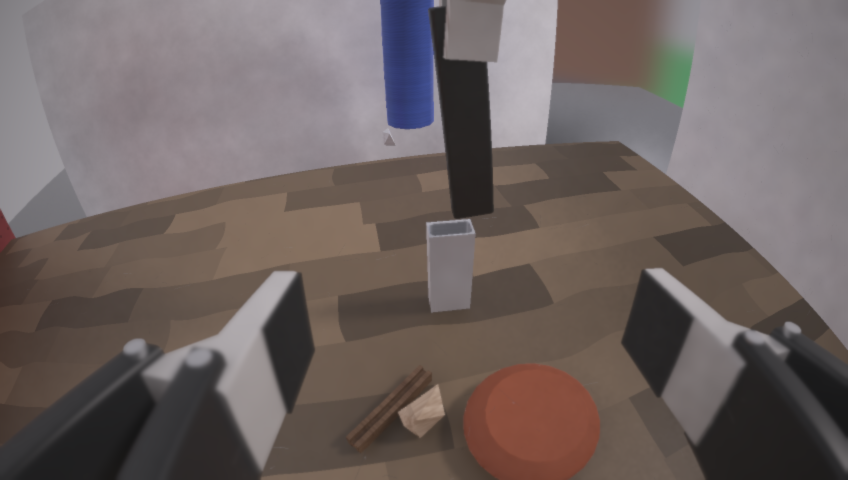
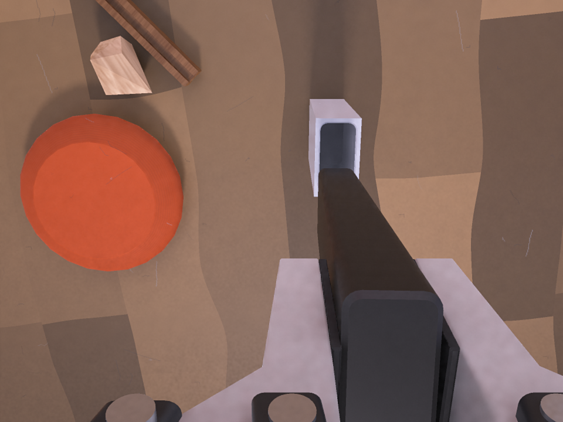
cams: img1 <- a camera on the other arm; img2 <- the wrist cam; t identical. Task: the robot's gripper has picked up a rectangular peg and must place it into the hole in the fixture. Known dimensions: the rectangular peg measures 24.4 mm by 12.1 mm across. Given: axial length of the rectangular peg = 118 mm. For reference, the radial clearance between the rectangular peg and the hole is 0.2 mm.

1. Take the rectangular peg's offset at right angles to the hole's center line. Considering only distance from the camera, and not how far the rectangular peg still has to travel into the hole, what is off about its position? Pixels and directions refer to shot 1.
It is too far from the camera

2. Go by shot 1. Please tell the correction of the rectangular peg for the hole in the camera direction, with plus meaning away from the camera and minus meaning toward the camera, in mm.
-2 mm

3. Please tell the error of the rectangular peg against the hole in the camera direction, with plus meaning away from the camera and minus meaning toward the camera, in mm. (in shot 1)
+2 mm

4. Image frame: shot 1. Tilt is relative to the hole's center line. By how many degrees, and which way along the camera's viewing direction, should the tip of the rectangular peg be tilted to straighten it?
3° toward the camera

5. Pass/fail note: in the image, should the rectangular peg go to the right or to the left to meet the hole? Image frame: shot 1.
To the left

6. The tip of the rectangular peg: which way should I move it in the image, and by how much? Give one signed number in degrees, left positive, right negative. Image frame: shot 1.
5°
